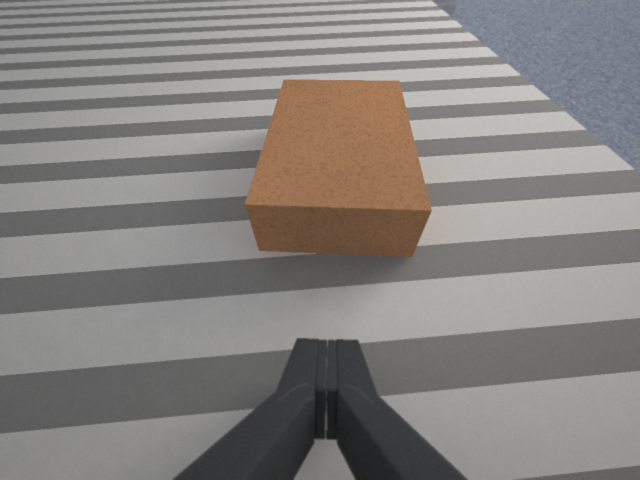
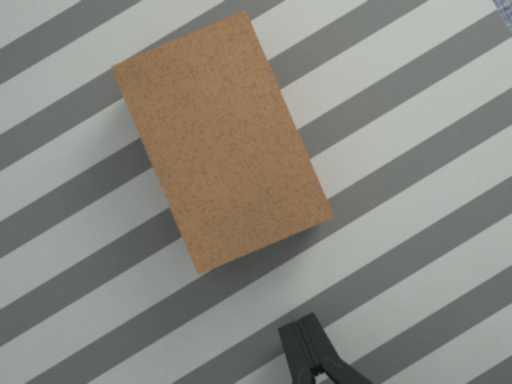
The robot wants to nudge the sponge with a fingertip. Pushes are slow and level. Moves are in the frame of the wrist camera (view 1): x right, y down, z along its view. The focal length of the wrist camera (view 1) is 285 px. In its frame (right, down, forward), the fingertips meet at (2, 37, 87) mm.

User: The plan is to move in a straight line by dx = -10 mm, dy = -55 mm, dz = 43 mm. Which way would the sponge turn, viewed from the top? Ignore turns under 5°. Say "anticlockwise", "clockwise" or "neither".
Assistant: clockwise

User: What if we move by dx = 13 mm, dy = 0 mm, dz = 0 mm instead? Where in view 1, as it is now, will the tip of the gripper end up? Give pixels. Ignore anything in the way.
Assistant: (370, 359)
